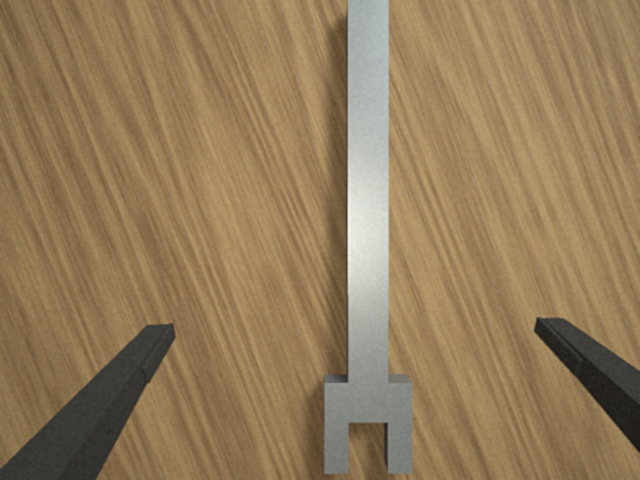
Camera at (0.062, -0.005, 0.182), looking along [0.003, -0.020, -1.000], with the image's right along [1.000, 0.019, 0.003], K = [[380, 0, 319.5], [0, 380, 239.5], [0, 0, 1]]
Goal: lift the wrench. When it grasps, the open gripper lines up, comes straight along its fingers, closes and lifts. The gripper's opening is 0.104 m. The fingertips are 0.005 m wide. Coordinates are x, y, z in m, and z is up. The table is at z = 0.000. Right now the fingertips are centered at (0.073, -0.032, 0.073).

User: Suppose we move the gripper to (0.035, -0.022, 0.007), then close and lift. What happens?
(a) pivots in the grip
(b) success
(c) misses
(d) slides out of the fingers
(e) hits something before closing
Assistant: e

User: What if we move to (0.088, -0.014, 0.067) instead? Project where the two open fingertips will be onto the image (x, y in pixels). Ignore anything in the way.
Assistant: (231, 266) and (573, 261)

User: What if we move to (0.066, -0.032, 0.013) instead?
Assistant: (210, 295) and (442, 291)
